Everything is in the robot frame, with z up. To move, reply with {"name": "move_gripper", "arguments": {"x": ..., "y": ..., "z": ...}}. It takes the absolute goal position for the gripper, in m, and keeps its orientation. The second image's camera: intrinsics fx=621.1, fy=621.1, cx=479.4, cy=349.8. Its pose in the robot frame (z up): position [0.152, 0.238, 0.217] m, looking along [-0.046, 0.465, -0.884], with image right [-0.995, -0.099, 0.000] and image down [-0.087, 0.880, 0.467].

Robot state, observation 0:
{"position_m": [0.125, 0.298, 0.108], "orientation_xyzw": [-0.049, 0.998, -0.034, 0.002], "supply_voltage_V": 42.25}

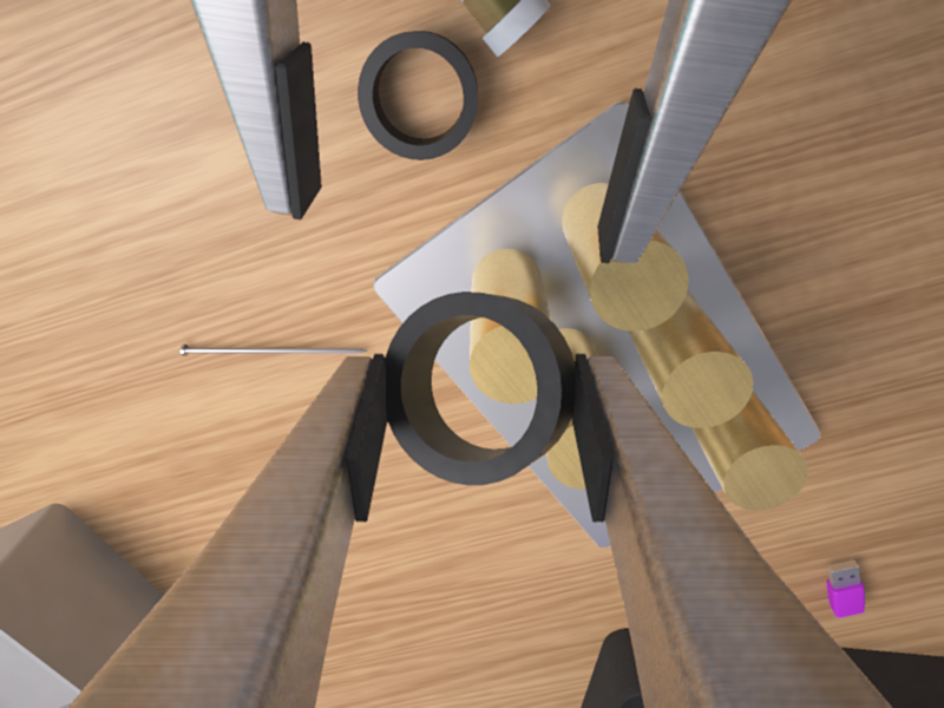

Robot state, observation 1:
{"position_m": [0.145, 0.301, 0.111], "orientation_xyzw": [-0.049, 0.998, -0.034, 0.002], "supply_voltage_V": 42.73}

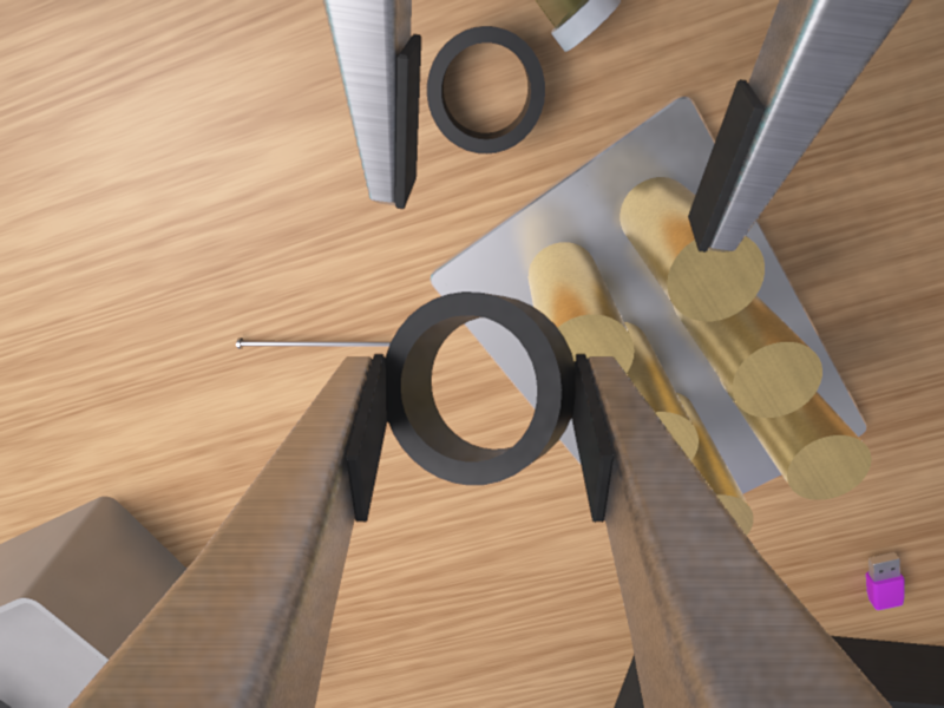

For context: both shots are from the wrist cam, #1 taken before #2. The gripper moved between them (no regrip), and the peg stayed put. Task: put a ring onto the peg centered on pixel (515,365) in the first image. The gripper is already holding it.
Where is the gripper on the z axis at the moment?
0.111

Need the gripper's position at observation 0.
[0.125, 0.298, 0.108]

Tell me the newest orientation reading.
[-0.049, 0.998, -0.034, 0.002]

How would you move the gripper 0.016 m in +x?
{"name": "move_gripper", "arguments": {"x": 0.161, "y": 0.301, "z": 0.111}}
